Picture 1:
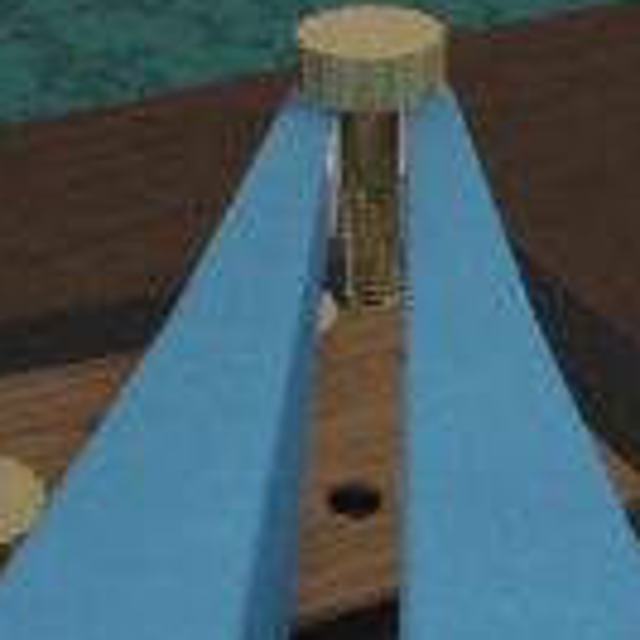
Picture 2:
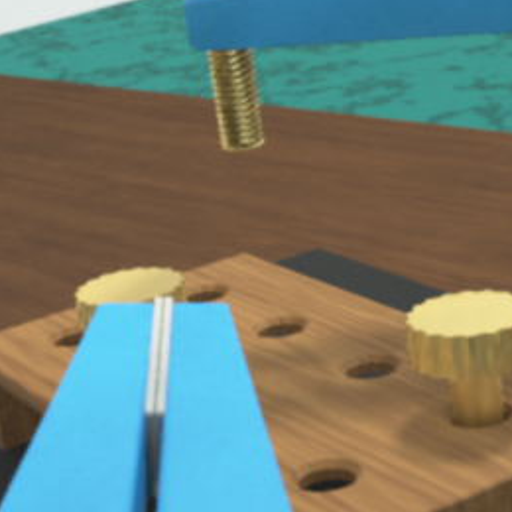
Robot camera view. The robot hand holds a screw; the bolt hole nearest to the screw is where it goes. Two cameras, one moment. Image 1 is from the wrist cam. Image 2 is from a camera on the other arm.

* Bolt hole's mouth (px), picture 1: (353, 493)
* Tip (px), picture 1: (374, 295)
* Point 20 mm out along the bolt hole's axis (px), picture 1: (364, 391)
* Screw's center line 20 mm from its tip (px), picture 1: (371, 167)
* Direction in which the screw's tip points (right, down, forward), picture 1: [0.00, 0.93, 0.38]
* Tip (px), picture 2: (243, 144)
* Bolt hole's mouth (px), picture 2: (279, 327)
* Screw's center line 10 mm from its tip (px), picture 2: (235, 91)
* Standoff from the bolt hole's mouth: 35.5 mm
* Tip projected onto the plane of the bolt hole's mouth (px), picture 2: (269, 328)
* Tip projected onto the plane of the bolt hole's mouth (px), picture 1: (354, 485)
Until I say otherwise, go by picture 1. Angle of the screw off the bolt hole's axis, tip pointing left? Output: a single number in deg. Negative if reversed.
-6
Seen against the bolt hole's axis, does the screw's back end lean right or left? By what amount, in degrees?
6° left
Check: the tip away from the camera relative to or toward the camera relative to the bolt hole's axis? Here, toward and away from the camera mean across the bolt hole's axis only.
Away
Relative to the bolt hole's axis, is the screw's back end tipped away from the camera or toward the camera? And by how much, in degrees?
0°
